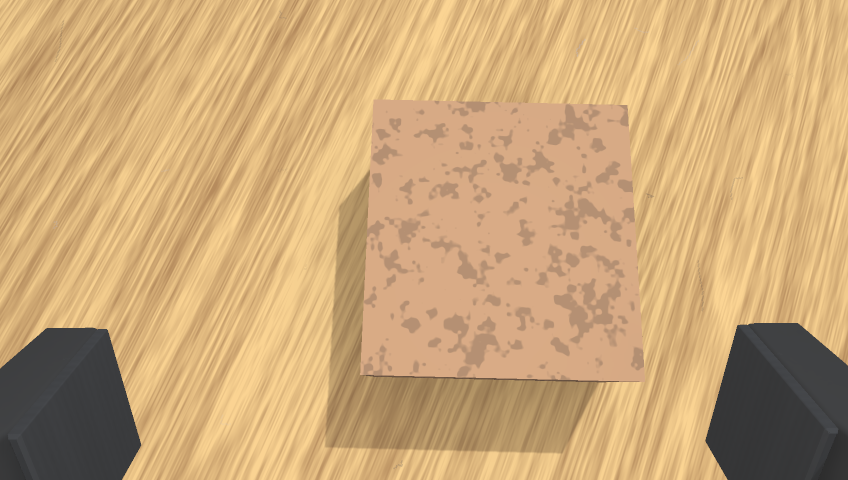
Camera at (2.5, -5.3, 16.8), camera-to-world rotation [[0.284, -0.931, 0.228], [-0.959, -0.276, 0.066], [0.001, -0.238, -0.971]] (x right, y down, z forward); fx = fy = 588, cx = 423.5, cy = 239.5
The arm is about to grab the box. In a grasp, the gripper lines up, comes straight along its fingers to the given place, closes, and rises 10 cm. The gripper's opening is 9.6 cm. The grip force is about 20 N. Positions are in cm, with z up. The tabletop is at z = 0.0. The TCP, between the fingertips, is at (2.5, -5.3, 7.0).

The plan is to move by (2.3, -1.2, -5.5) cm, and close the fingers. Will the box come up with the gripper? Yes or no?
Yes

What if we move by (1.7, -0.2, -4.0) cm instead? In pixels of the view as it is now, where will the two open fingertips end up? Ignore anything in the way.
(246, 317) and (657, 315)

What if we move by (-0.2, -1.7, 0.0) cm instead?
(219, 433) and (821, 429)

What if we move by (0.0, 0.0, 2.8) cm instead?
(8, 391) and (836, 385)

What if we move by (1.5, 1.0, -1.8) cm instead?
(156, 297) and (639, 294)

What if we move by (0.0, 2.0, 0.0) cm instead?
(13, 353) and (597, 349)

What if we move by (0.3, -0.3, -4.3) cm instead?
(231, 377) and (642, 374)

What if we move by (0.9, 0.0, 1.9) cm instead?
(85, 321) and (799, 316)
